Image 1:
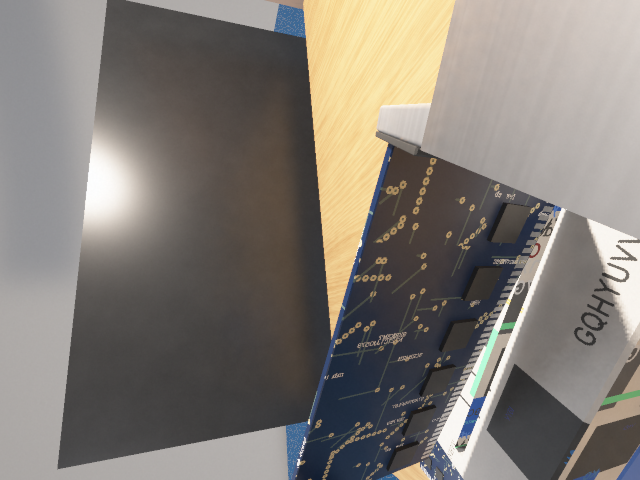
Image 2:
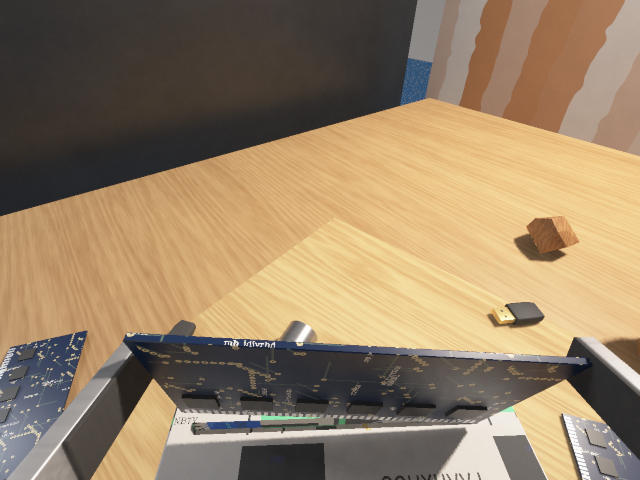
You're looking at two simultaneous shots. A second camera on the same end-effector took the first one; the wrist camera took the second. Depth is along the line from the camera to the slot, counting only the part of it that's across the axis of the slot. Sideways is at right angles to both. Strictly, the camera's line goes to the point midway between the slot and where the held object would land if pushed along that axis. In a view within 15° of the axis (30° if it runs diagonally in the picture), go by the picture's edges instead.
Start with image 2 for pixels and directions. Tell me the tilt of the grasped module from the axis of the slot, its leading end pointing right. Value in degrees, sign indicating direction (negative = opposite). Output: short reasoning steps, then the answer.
Leading end at (334, 415)
30 mm back along its center line: (353, 381)
If it were straight, that would be at (339, 363)
The difference has a component of 15.5 px right
At about 4.33 px/mm, that's 15.5 / 4.33 = 3.6 mm
Its rear end leans asin(3.6 / 30) = 7° that way, so its leading end points left
=> -7
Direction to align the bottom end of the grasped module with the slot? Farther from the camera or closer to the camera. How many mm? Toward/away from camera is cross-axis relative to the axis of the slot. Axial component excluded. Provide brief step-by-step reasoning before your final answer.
Image 2: leading end at (334, 415), slot at (335, 423)
Image 1: leading end at (482, 343), slot at (502, 338)
Let g be the gap along the axis, d the offset away from image 2's camera, and s the offset to the right in image 2
s ≈ -0.5 mm
In image 2 it looks 2.0 mm out along the axis: 0.34 g + 0.94 d + 0.01 s = 2.0
In image 1 it looks 5.1 mm out along the axis: 0.69 g + 0.42 d - 0.59 s = 5.1
Solving: g = 7.3 mm, d = -0.5 mm
=> farther, 0.5 mm
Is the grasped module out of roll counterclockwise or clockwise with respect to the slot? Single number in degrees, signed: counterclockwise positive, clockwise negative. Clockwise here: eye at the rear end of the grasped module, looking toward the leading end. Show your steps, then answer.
Across its leading end, its midline runs from (190, 410) to (468, 420)
Matched to the slot, that would run from (188, 416) to (467, 414)
So it's rolled about 2° clockwise
=> -2
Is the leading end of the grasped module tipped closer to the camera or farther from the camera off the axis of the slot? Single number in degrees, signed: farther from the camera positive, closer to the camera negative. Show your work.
Leading end at (334, 415)
30 mm back along its center line: (353, 381)
If it were straight, that would be at (339, 363)
The difference has a component of 15.1 px closer to the camera
At about 4.12 px/mm, that's 15.1 / 4.12 = 3.7 mm
Its rear end leans asin(3.7 / 30) = 7° that way, so its leading end points farther from the camera
=> +7
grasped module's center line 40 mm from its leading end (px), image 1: (358, 367)
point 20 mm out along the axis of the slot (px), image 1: (442, 346)
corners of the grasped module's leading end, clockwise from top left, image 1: (554, 189), (562, 191), (430, 454), (427, 449)
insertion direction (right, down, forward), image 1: [0.95, 0.00, 0.31]
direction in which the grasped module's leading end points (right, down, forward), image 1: [0.88, 0.04, 0.47]
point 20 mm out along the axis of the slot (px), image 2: (338, 394)
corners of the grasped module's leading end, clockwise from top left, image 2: (191, 406), (468, 417), (469, 423), (189, 413)
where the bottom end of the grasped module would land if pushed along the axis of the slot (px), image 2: (333, 424)
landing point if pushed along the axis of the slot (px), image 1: (503, 341)
